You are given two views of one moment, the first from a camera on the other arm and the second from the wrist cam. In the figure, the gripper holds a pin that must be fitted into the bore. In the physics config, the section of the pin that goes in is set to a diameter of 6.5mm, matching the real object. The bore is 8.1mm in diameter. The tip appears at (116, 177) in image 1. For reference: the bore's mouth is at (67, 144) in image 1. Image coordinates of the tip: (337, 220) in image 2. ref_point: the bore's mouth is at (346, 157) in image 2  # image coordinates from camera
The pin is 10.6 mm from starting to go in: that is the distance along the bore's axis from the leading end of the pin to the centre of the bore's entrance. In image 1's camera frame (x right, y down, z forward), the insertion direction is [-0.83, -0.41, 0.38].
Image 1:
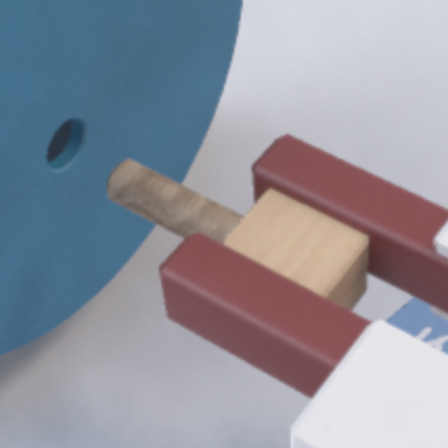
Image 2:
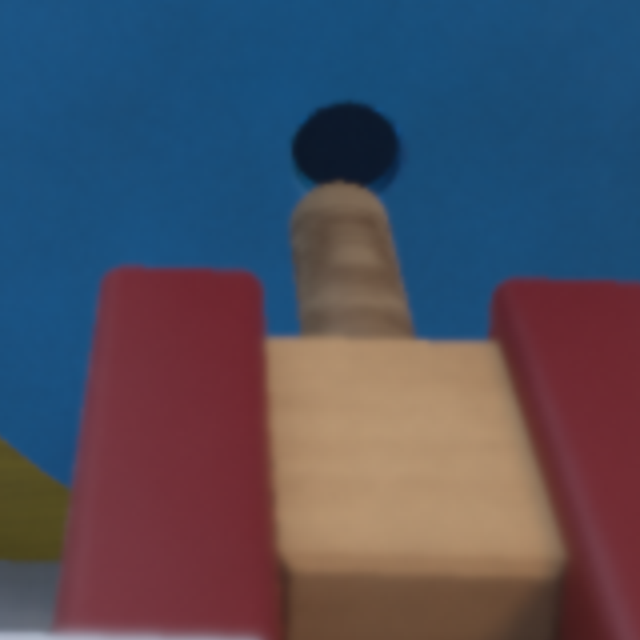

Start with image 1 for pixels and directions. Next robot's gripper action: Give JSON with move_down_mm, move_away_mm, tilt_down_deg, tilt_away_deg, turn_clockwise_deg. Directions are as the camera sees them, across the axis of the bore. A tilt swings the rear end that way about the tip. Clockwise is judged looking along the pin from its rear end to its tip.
{"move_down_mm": -0.9, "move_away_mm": 1.4, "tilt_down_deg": 0, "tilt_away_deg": -1, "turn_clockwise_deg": 0}
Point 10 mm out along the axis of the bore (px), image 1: (120, 172)
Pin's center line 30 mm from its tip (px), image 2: (392, 545)
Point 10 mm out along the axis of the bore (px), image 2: (359, 226)
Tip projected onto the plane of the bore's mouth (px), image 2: (326, 147)
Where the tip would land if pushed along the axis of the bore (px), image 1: (59, 148)
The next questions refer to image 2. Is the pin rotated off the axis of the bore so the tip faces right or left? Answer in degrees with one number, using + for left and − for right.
1
